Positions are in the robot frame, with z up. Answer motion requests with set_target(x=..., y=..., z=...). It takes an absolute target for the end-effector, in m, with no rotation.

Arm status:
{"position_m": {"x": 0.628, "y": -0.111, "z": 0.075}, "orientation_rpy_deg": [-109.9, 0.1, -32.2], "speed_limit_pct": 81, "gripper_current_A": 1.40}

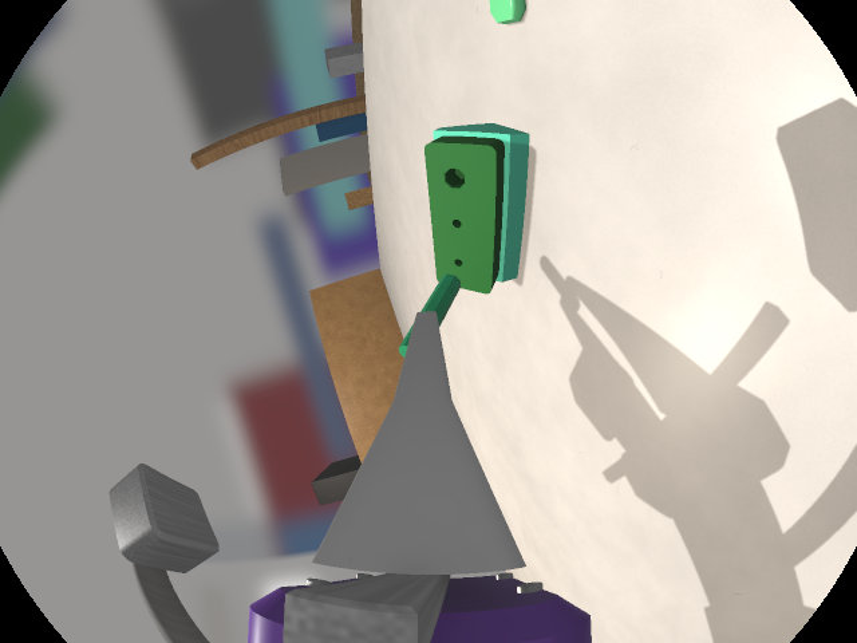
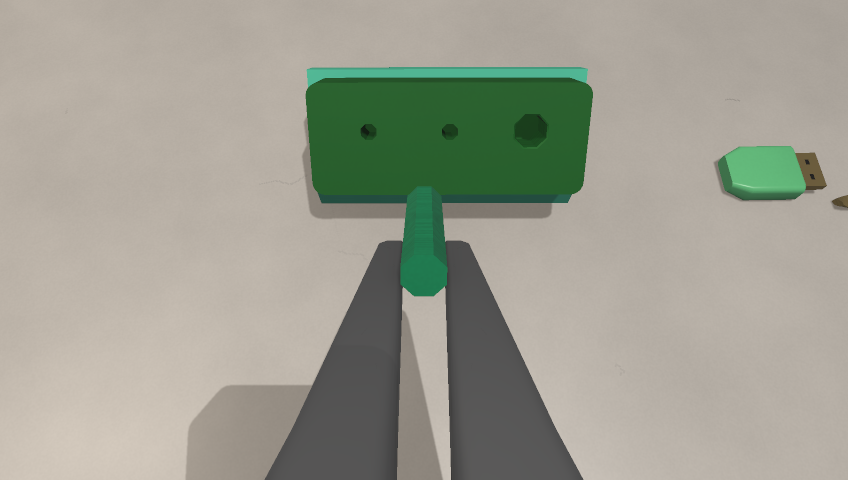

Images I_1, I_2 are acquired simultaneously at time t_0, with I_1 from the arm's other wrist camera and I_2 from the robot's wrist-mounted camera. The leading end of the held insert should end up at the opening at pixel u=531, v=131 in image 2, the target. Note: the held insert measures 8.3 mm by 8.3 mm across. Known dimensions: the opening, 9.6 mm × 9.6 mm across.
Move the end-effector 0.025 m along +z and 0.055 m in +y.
set_target(x=0.628, y=-0.056, z=0.100)
